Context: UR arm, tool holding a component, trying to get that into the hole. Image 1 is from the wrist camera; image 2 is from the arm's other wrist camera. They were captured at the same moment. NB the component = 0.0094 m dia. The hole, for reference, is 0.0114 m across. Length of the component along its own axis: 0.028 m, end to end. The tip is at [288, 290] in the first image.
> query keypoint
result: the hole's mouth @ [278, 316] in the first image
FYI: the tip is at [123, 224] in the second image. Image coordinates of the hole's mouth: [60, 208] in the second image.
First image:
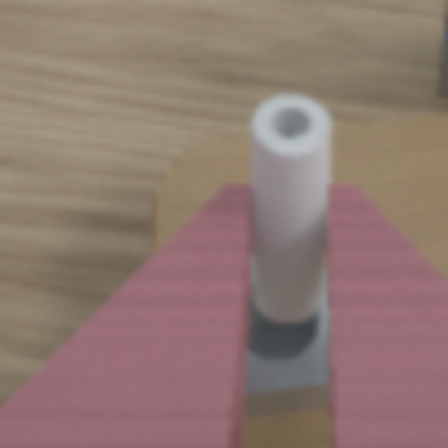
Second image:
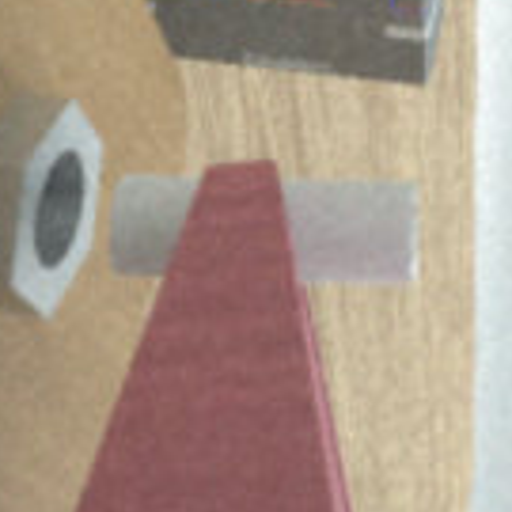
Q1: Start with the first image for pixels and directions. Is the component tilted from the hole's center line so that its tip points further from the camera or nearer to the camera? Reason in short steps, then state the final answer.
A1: Tip at [288, 290]
20 mm back along its center line: [290, 174]
If it were straight, that would be at [286, 191]
The difference has a component of 18.3 px further from the camera
At about 7.27 px/mm, that's 18.3 / 7.27 = 2.5 mm
Its back end leans asin(2.5 / 20) = 7° that way, so its tip points nearer to the camera
Answer: Nearer
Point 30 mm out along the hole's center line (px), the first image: [273, 170]
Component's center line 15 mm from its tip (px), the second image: [276, 229]
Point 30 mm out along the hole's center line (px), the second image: [364, 252]
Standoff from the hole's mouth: 6.1 mm
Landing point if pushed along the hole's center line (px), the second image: [64, 216]
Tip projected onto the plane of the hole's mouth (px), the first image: [289, 317]
